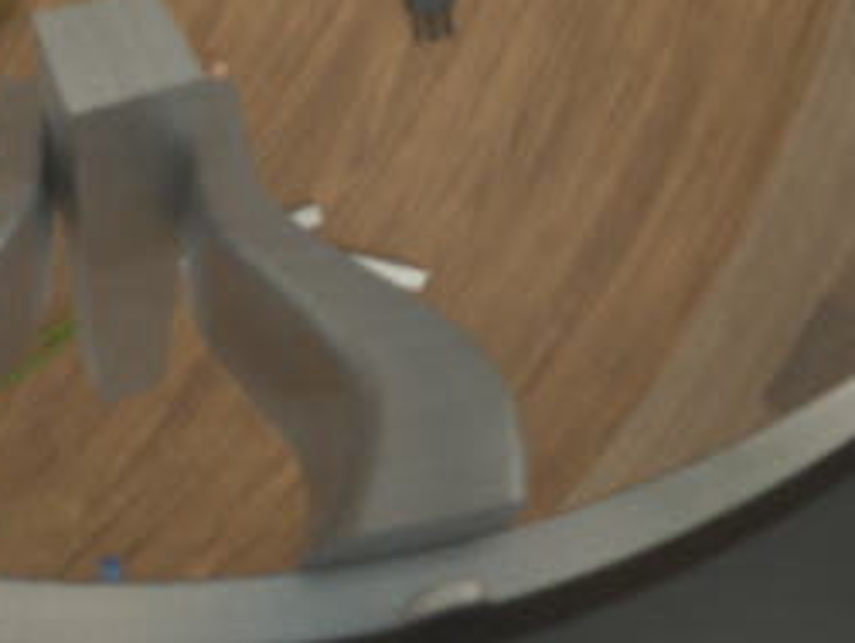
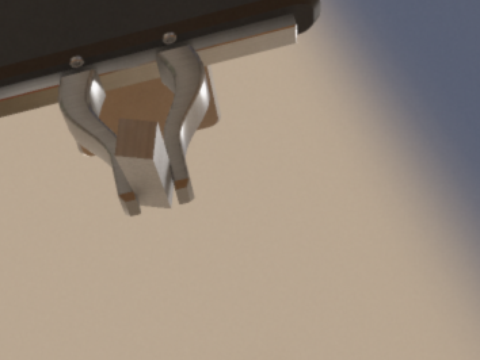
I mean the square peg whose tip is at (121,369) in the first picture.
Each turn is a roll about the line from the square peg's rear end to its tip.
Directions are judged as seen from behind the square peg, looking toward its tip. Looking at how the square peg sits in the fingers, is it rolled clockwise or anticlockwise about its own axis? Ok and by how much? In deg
anticlockwise, 20 deg
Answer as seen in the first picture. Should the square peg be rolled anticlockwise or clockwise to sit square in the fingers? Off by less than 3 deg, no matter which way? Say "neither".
clockwise
